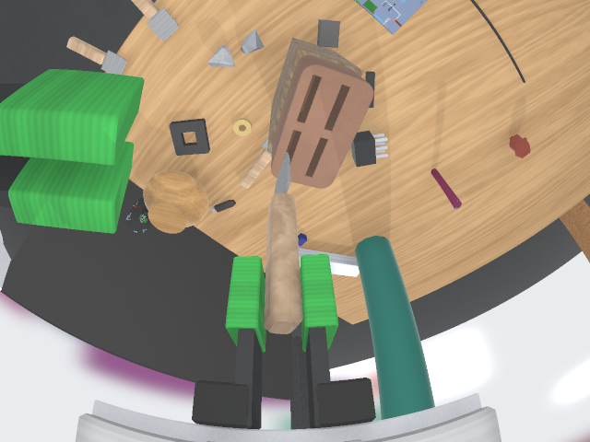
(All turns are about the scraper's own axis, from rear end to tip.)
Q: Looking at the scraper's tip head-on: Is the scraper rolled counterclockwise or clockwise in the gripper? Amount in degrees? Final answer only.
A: Counterclockwise, 18°
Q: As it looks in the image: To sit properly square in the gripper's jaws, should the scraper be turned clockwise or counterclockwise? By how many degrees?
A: Counterclockwise, 18°
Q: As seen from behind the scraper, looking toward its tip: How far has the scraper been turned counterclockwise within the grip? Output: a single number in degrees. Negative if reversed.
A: -18
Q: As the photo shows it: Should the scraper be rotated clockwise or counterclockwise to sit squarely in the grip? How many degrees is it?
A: Counterclockwise, 18°
